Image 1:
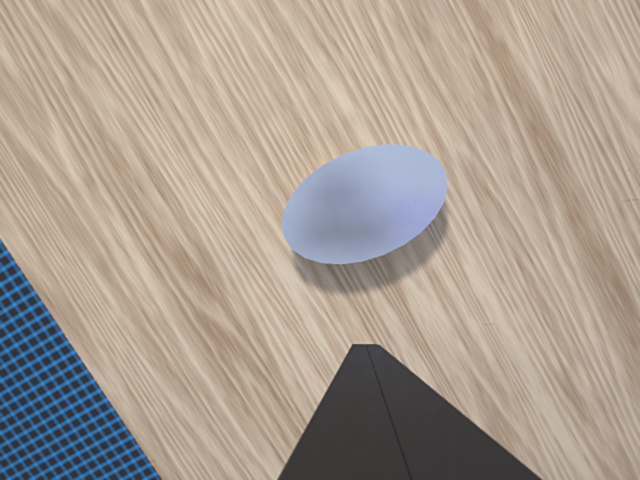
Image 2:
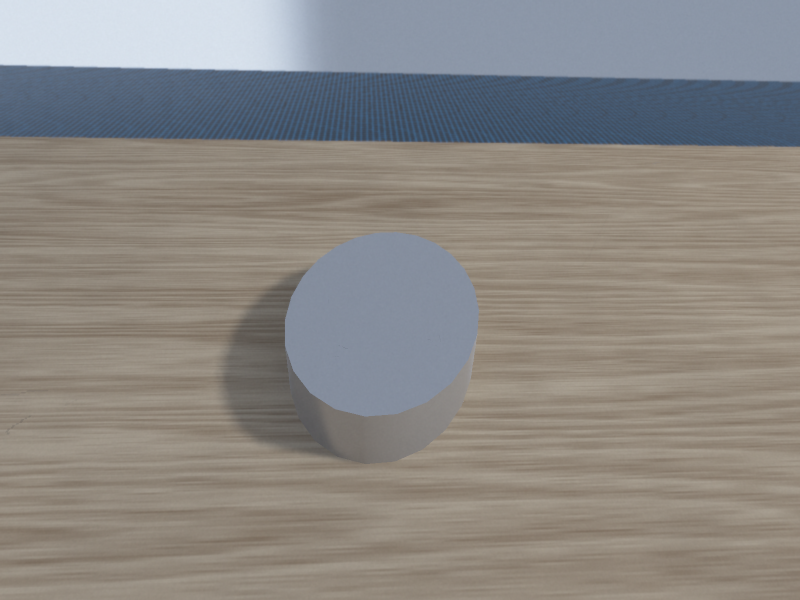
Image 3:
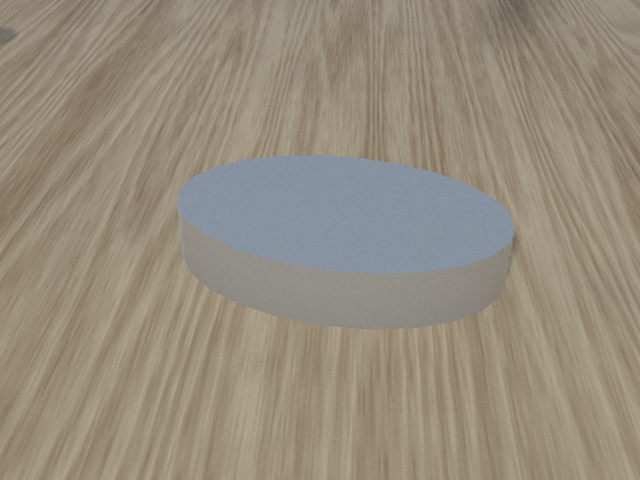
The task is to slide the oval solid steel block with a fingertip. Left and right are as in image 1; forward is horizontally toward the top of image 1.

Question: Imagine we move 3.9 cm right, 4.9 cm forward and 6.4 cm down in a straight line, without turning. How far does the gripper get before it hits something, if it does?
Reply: All the way
